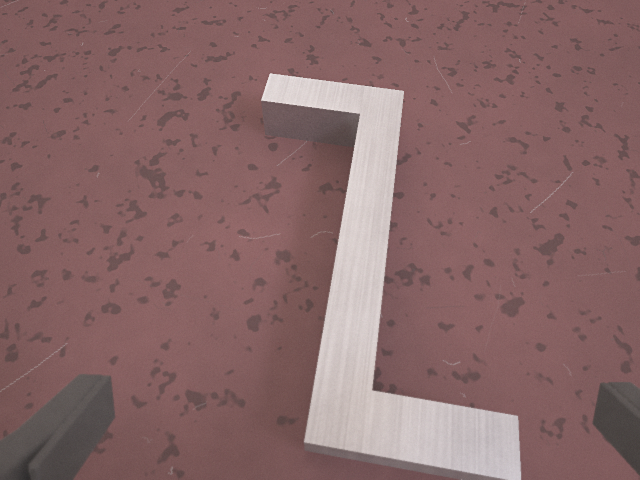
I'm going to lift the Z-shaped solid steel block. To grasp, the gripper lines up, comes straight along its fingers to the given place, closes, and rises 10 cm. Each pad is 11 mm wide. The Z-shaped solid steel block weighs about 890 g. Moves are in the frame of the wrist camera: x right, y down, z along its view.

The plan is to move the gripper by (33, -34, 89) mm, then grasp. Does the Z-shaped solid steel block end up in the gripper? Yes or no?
Yes
